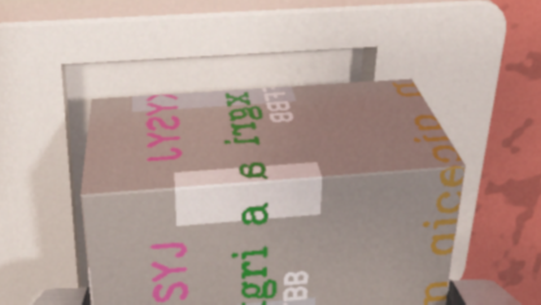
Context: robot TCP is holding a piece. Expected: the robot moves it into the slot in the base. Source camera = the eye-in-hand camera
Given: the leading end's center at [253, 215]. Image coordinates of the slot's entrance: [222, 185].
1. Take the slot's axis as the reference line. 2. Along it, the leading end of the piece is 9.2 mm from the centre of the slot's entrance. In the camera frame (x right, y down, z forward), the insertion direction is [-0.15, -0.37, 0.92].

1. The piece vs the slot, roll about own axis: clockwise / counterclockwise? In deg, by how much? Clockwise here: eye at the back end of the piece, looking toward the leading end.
Counterclockwise, 1.3 deg
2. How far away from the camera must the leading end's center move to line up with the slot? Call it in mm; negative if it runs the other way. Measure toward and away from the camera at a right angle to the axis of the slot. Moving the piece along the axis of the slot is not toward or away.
-1.1
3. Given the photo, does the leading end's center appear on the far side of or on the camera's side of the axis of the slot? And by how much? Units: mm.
Far side, 1.1 mm
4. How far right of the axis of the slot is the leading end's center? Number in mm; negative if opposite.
4.7
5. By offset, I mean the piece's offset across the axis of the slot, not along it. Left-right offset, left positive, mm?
-4.7 mm
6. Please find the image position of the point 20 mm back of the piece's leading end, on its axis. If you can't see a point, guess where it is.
[270, 300]
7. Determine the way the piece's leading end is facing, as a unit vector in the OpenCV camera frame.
[-0.11, -0.38, 0.92]
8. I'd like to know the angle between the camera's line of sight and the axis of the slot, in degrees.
39.3 deg
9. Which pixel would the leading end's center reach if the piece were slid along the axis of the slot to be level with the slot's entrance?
[245, 184]
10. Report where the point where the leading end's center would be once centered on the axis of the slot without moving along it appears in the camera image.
[228, 216]
